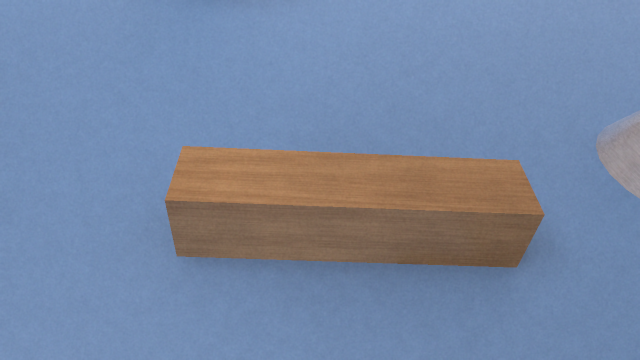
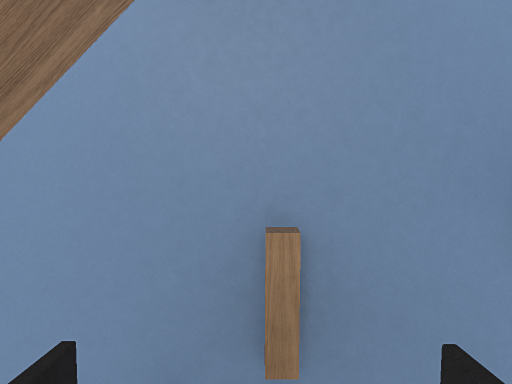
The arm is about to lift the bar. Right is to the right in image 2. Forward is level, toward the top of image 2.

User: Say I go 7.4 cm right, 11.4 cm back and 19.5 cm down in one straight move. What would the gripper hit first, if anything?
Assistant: The bar
